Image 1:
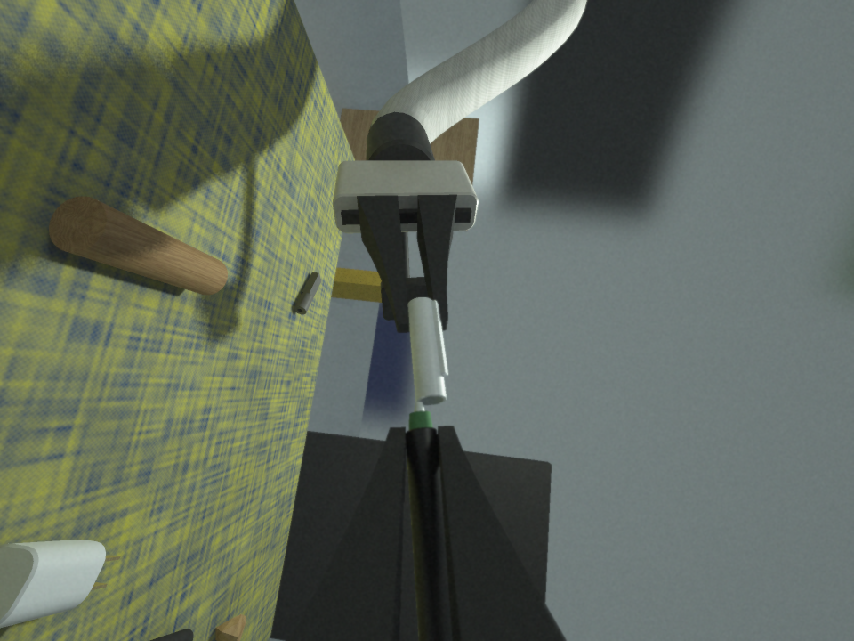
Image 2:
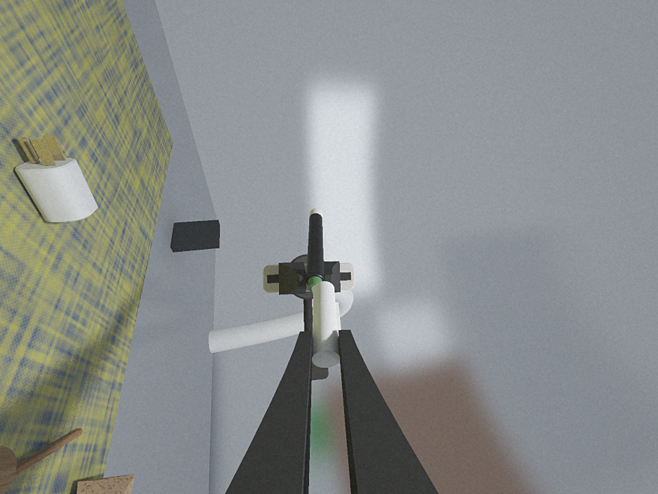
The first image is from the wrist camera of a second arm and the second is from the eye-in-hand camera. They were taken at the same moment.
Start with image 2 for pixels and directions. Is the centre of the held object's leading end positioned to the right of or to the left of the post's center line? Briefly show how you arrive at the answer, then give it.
Leading end at (323, 289), post at (315, 293)
Gap along the axis ≈ 2.0 mm
Pushed straight on, it lands at (323, 287)
Its miss has a component of 8.7 px to the right
Scale that way ≈ 1.39 px/mm
Offset = 8.7 / 1.39 = 6.3 mm
Answer: Right
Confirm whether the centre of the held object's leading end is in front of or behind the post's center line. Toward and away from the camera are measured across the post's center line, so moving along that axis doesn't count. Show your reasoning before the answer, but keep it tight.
Image 2: leading end at (323, 289), post at (315, 293)
Image 1: leading end at (431, 400), post at (418, 402)
Let g be the gap along the axis, d the offset away from image 2's camera, and s the offset to the right in image 2
s ≈ 6.3 mm
In image 2 it looks -2.9 mm out along the axis: 0.71 g + 0.7 d - 0.02 s = -2.9
In image 1 it looks 0.3 mm out along the axis: 0.97 g + 0.25 d - 0.01 s = 0.3
Solving: g = 1.9 mm, d = -5.9 mm
Answer: In front
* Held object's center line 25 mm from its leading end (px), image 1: (426, 353)
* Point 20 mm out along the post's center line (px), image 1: (415, 361)
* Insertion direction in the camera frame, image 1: [0.10, 0.87, -0.48]
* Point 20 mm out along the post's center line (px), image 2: (314, 315)
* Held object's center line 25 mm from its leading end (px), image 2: (324, 315)
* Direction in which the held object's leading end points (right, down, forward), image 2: [-0.04, -0.52, 0.85]
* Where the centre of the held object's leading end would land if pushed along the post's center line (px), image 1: (431, 405)
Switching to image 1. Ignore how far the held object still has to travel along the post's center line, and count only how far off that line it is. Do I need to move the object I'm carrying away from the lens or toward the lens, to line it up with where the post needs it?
I need to move it toward the lens.
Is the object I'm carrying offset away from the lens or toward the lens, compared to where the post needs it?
It's offset away from the lens.
